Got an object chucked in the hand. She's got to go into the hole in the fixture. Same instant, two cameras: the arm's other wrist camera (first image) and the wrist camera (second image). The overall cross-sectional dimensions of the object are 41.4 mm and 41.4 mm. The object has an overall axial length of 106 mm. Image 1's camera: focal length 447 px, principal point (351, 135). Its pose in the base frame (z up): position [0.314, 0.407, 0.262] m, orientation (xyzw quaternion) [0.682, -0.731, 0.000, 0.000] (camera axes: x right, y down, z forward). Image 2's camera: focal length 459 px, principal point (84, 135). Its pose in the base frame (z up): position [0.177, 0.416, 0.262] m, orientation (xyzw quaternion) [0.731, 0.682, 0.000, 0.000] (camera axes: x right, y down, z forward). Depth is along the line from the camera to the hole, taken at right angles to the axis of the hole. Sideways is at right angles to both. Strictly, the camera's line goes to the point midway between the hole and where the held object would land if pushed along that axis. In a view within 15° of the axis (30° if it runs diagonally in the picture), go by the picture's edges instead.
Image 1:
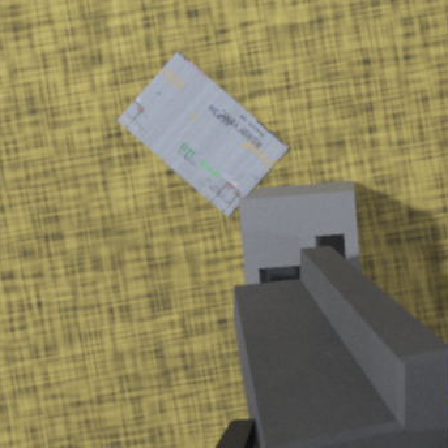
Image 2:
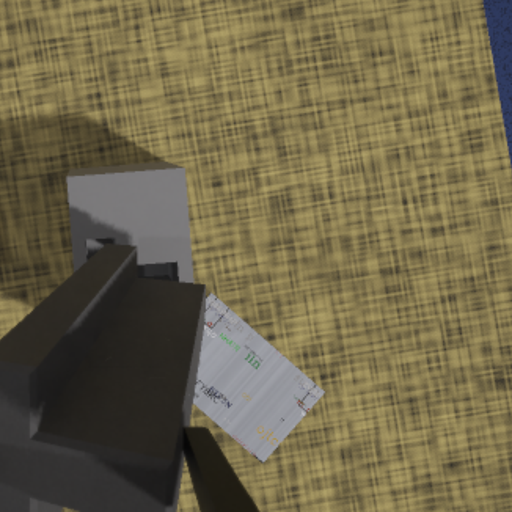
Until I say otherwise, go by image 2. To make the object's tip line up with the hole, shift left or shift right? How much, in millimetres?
left, 6.4 mm
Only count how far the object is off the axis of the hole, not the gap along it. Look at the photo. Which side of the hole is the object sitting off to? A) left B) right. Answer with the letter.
B
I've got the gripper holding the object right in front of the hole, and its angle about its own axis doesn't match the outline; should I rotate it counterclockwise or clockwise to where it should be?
Rotate it 4° counterclockwise.
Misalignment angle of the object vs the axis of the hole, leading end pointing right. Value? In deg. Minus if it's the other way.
+17
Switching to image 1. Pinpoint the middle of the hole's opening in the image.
(303, 280)
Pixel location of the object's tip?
(283, 296)
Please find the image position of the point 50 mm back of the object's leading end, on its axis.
(308, 347)
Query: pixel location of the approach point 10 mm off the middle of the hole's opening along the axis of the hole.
(301, 287)
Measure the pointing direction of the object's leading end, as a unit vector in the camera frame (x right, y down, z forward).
[-0.31, 0.01, 0.95]
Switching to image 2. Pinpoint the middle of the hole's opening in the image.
(133, 281)
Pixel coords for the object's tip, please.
(154, 295)
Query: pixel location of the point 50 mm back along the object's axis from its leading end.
(128, 350)
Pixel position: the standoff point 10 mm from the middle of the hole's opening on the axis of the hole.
(136, 288)
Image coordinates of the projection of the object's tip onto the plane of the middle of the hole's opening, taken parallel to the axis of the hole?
(148, 280)
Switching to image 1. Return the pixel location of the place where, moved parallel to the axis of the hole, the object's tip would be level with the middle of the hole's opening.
(289, 281)
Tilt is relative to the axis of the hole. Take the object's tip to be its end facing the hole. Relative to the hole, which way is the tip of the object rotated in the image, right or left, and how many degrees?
Left, 17 degrees
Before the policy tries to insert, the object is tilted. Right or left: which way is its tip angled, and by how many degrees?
Left, 17 degrees
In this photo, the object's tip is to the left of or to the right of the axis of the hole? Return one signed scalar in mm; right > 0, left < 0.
-6.1
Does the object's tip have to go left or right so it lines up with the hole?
right
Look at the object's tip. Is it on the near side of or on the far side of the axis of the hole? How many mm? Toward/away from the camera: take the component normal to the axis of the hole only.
far side, 2.8 mm
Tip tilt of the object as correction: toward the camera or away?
As correction, the tip should be tilted 7° toward the camera.
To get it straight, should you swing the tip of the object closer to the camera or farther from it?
closer
